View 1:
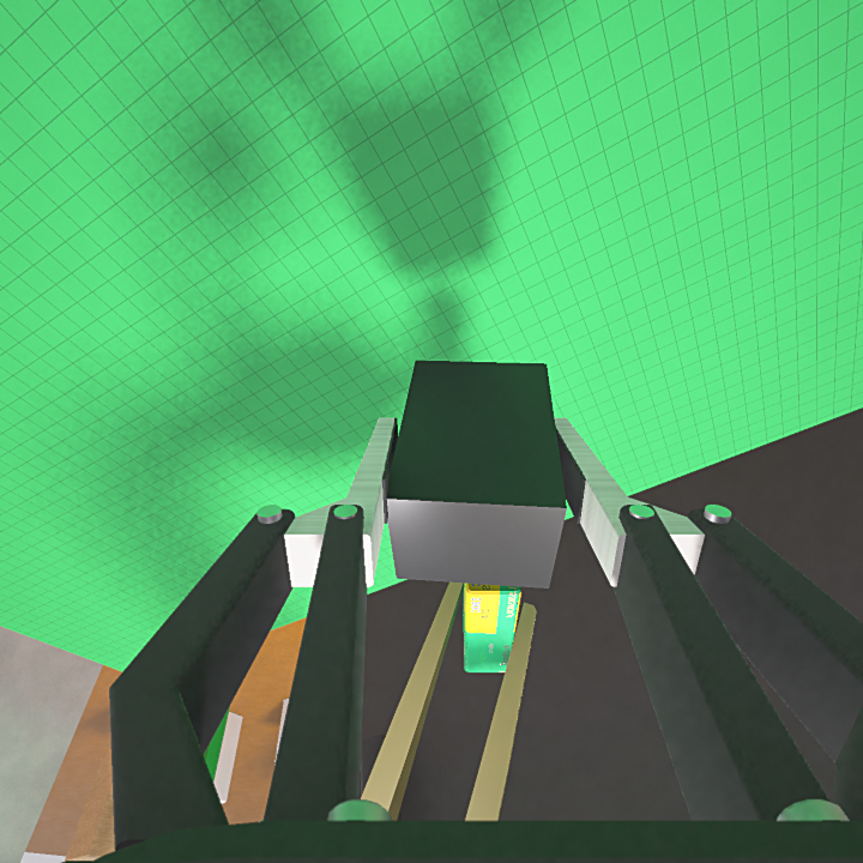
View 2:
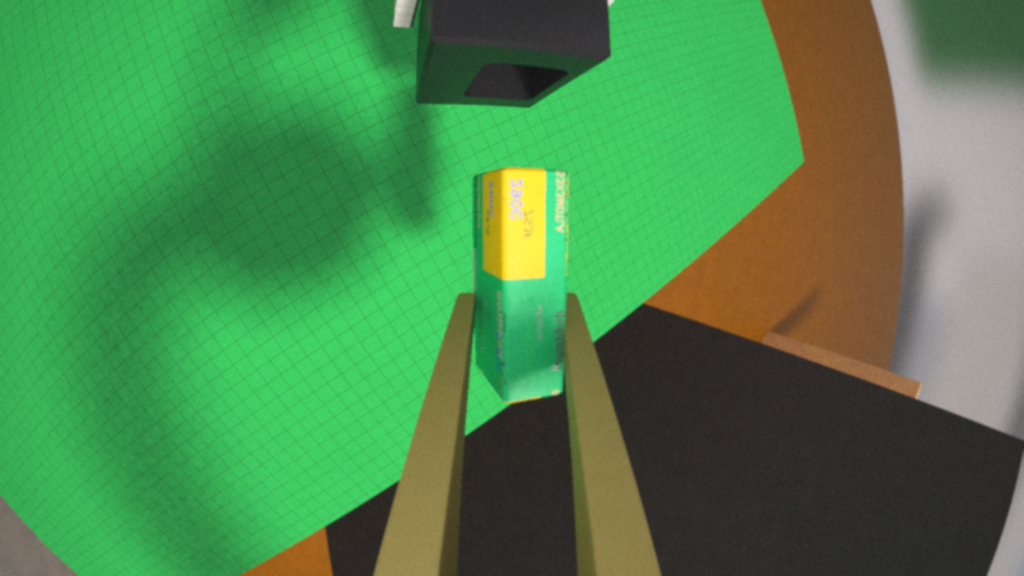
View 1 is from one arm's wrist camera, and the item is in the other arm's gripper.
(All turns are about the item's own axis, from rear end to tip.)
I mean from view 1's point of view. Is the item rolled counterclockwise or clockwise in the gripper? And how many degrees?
21 degrees counterclockwise
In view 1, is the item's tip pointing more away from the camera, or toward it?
toward
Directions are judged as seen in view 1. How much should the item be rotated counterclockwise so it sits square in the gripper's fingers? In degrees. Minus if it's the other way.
-21
